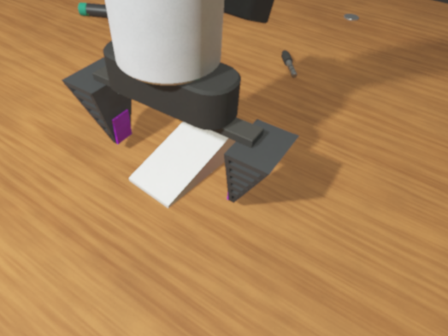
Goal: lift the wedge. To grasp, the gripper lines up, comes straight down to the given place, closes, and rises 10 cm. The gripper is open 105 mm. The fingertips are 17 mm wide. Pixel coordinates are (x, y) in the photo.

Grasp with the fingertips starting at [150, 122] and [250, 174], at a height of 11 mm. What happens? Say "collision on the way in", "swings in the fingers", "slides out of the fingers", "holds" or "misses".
holds
